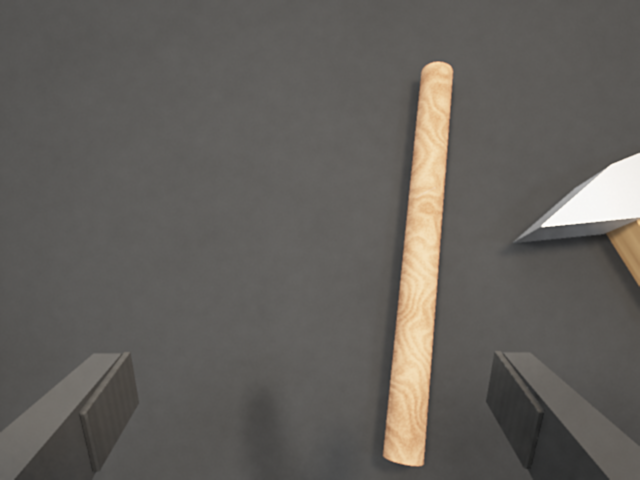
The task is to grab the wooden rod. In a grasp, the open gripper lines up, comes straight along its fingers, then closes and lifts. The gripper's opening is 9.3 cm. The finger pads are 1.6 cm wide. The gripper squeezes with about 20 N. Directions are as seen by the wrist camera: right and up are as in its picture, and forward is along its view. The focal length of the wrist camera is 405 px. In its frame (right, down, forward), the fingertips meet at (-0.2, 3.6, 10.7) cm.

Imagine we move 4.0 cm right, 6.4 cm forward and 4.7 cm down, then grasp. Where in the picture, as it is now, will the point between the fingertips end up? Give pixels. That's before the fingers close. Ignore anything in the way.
(411, 436)

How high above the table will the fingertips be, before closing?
0.9 cm

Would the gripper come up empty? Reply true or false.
false
